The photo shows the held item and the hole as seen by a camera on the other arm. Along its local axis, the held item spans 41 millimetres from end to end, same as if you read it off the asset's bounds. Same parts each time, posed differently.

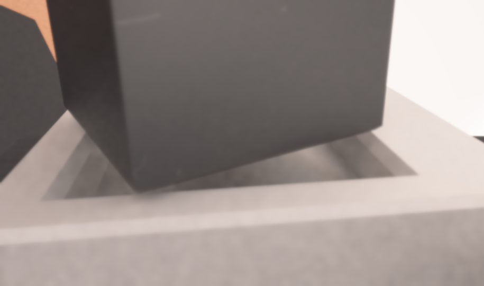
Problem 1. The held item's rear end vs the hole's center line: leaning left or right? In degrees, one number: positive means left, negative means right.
0
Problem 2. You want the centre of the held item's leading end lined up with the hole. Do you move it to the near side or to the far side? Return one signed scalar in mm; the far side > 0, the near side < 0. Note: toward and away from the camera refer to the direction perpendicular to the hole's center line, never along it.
0
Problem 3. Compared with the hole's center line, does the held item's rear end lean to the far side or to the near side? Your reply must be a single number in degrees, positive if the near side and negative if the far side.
1
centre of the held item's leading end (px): (211, 119)
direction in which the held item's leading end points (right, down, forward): [0.01, 0.93, 0.37]

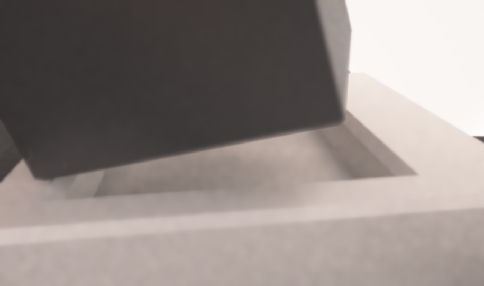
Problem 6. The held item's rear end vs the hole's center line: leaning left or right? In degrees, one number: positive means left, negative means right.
16
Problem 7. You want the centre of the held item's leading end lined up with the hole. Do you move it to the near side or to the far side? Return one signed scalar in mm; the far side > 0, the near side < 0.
8
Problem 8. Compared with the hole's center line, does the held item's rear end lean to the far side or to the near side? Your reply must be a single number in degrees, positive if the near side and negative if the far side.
1
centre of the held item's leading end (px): (220, 97)
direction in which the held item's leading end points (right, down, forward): [0.29, 0.88, 0.38]

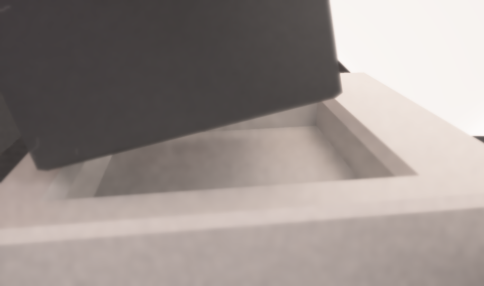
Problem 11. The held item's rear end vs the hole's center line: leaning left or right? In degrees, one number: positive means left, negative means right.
12
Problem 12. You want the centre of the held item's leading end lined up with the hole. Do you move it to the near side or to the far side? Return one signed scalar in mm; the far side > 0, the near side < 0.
-1
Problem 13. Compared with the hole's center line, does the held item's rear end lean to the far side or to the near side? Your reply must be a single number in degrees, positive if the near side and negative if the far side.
2
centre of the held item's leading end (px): (191, 92)
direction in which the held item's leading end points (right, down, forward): [0.21, 0.89, 0.40]

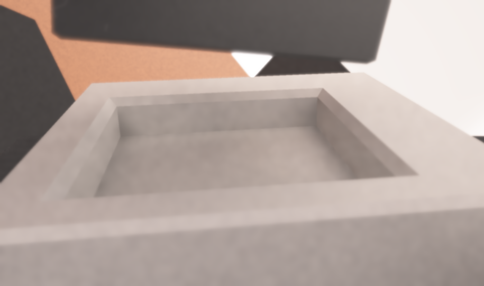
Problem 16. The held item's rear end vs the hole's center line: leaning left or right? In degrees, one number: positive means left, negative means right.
-9
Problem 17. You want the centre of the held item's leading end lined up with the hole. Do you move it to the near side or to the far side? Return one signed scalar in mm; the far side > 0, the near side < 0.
0
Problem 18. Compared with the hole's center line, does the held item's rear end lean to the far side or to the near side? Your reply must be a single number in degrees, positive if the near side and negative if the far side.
3
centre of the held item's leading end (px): (200, 23)
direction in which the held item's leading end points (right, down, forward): [-0.15, 0.91, 0.39]

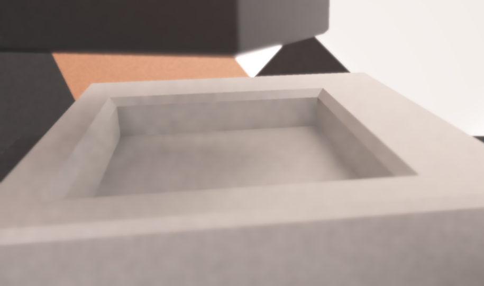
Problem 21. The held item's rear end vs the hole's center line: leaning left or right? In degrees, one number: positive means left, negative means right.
0
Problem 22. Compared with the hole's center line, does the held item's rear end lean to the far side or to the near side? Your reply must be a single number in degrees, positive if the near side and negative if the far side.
-4
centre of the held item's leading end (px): (176, 41)
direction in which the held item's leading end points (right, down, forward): [0.02, 0.96, 0.29]

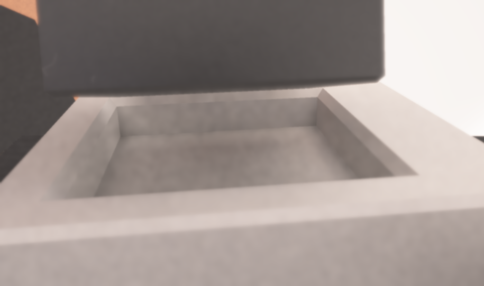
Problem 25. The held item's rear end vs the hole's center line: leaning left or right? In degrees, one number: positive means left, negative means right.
1
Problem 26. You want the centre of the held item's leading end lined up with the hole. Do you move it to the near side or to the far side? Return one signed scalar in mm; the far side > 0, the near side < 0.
3
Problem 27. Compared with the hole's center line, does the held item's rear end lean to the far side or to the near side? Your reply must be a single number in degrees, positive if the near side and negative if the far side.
-15
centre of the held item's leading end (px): (217, 91)
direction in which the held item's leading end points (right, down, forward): [0.05, 0.99, 0.11]

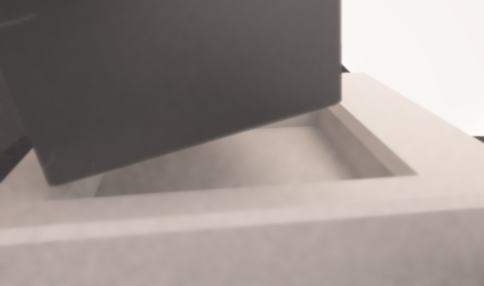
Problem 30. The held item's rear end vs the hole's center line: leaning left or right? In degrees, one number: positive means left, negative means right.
6
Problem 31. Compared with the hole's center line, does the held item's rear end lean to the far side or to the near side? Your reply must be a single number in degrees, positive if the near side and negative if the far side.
9
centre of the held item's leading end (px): (174, 92)
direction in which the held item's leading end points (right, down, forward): [0.10, 0.86, 0.50]

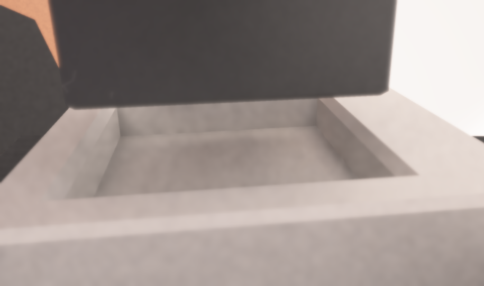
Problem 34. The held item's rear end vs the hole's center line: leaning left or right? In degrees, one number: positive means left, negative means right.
0
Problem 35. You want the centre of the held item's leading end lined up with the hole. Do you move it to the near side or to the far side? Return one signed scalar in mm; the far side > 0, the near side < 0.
0
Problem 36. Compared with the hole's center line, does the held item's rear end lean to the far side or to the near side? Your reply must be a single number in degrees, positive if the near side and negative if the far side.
0
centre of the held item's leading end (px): (223, 70)
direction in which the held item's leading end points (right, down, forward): [0.01, 0.93, 0.36]
